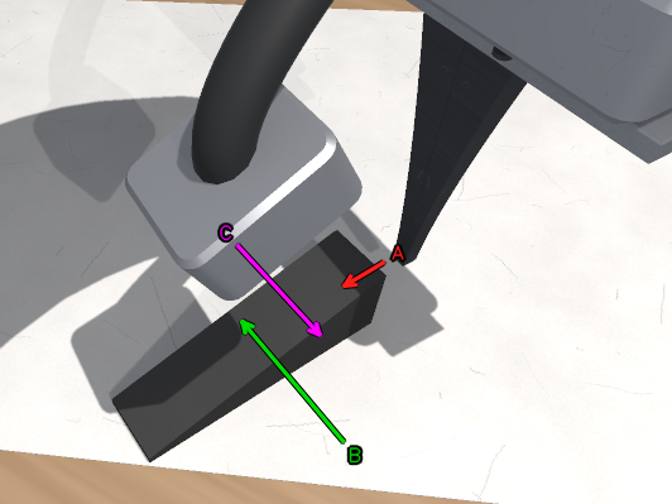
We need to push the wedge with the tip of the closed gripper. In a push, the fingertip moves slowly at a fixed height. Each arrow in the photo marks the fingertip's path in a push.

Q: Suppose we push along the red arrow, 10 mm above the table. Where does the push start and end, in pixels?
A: From (383, 262) to (344, 285)

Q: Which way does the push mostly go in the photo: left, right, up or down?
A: left

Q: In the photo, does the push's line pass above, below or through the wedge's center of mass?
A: Through it

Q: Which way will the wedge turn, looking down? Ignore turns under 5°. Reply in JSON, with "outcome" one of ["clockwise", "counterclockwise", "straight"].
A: {"outcome": "straight"}
